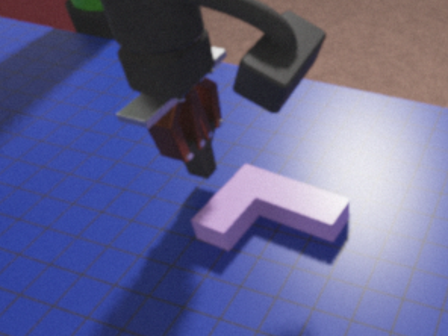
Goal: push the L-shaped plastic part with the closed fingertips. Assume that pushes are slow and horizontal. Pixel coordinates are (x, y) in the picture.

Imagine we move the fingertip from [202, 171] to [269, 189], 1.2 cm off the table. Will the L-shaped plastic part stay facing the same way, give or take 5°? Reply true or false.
false
